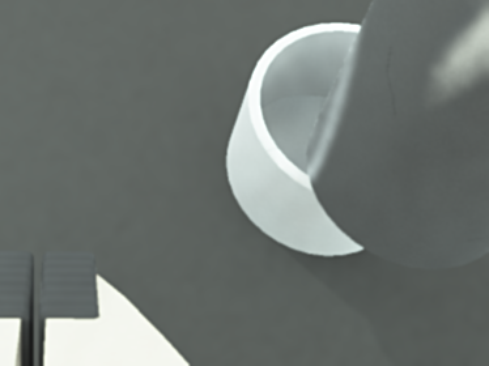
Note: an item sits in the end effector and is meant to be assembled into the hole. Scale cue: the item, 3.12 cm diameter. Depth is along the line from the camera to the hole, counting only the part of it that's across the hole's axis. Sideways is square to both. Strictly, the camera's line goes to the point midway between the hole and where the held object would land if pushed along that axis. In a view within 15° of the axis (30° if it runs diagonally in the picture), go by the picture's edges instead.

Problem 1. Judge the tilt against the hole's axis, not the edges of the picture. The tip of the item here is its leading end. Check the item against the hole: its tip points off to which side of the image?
Right
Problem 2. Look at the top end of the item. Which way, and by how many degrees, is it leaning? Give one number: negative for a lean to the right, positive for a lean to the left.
+2°
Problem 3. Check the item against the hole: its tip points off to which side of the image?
Right
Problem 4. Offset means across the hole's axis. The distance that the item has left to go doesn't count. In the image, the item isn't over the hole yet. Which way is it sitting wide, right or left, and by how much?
Right, 12.4 mm
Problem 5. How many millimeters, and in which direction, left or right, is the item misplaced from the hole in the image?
12.4 mm, right
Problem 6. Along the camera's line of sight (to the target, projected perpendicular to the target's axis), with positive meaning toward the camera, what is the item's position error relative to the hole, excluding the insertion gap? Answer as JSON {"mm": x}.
{"mm": 5.9}
